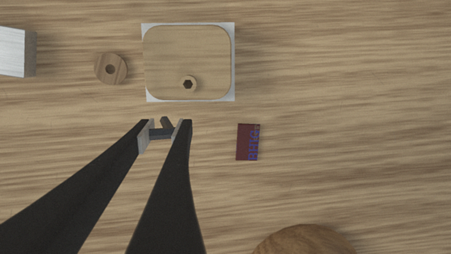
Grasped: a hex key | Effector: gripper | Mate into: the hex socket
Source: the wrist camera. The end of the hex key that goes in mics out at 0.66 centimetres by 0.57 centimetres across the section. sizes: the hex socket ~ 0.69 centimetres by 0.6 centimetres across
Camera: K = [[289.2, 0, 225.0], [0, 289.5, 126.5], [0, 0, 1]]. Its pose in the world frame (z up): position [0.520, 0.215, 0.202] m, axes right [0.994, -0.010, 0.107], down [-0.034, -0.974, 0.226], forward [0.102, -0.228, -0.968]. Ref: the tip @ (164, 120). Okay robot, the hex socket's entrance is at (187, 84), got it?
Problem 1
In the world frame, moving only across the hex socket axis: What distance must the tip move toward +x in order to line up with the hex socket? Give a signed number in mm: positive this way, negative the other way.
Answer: 15.9
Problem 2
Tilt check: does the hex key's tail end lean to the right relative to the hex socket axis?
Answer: yes
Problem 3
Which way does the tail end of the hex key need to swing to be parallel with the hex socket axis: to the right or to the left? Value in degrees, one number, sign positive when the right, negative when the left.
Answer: -18
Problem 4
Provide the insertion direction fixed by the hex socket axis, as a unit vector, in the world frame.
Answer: [0.11, 0.00, -0.99]
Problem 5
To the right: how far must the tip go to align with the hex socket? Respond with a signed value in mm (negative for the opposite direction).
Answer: 15.8
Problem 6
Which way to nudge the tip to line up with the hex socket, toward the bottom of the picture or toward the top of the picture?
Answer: up
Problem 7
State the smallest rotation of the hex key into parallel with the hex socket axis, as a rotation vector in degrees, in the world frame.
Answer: [-1, -18, 0]
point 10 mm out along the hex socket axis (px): (185, 85)
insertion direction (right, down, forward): [0.00, -0.23, 0.97]
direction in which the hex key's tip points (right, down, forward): [-0.31, -0.23, 0.92]
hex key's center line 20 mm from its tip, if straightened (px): (157, 127)
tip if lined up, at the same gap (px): (187, 84)
